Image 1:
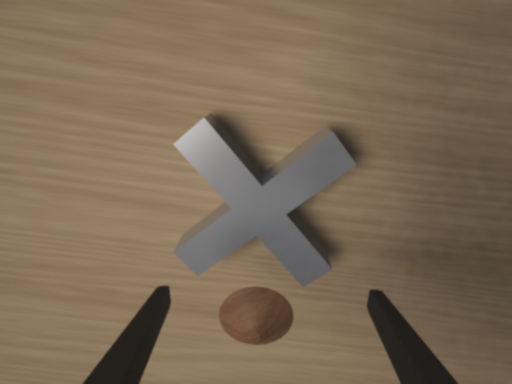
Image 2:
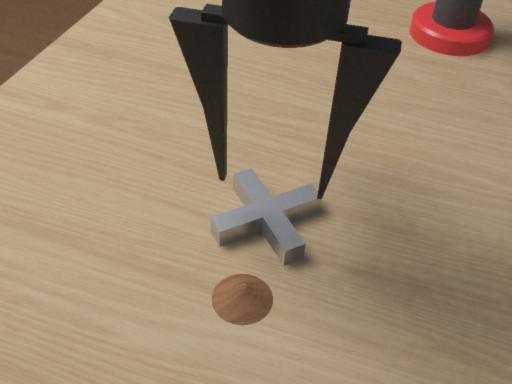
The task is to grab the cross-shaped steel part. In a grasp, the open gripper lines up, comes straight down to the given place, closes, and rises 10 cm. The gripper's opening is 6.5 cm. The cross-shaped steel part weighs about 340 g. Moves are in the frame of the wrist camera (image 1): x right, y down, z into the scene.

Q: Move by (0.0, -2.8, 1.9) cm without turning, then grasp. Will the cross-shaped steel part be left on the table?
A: Yes

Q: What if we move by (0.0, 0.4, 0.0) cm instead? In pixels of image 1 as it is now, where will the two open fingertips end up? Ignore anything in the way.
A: (170, 305) and (367, 309)

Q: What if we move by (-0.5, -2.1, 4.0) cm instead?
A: (184, 219) and (324, 221)
